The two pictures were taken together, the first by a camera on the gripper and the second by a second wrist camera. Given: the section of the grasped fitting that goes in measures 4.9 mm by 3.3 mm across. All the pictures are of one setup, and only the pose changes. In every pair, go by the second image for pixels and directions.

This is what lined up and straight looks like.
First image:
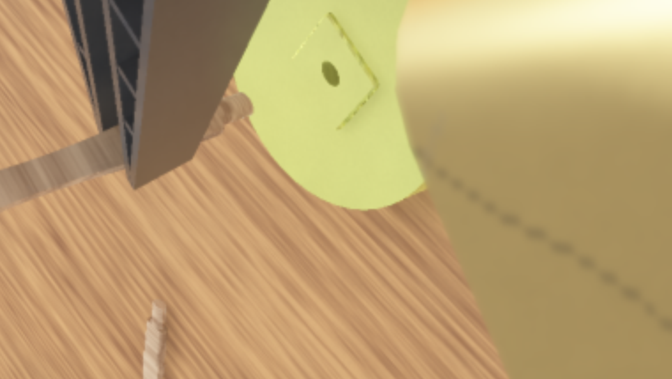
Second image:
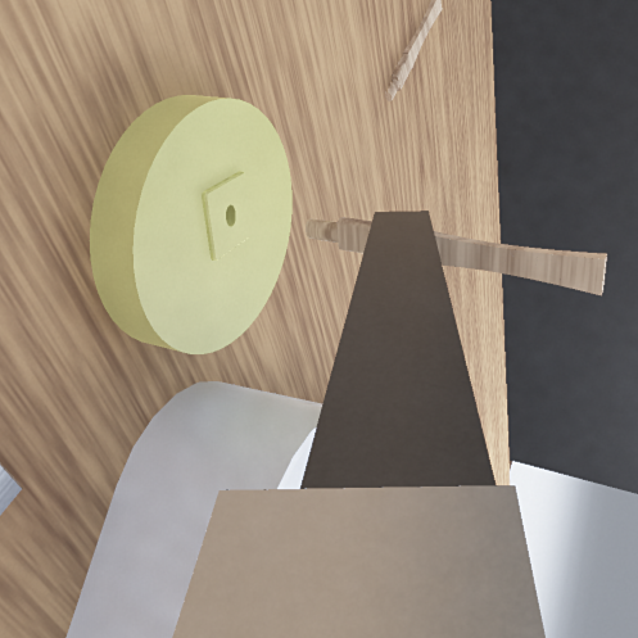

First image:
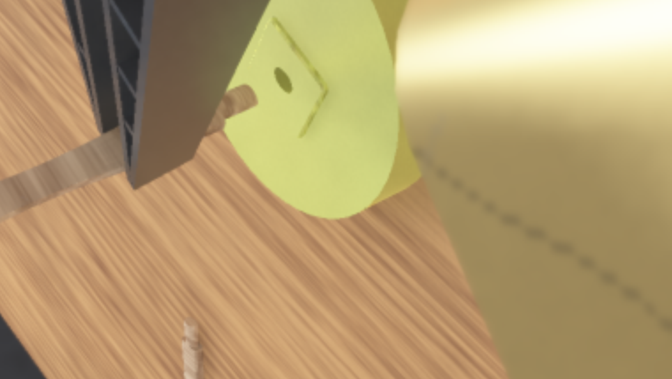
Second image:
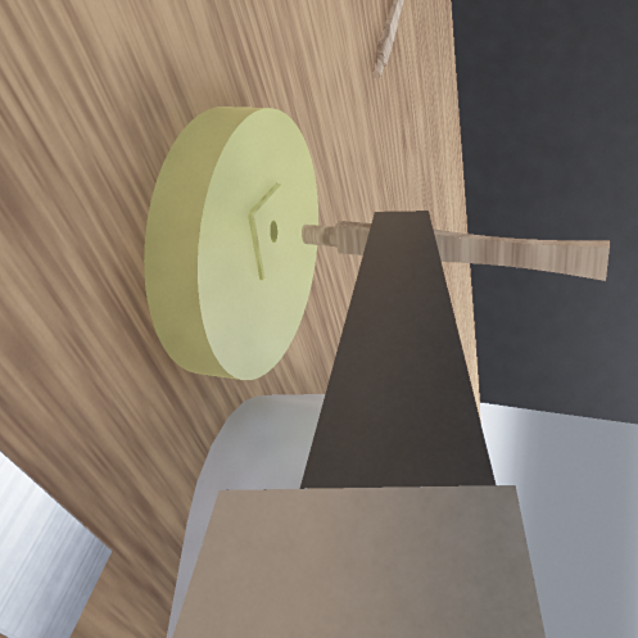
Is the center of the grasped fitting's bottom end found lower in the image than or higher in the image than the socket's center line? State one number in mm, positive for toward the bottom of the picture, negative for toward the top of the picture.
0.0
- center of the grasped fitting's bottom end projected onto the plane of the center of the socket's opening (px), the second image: (273,231)
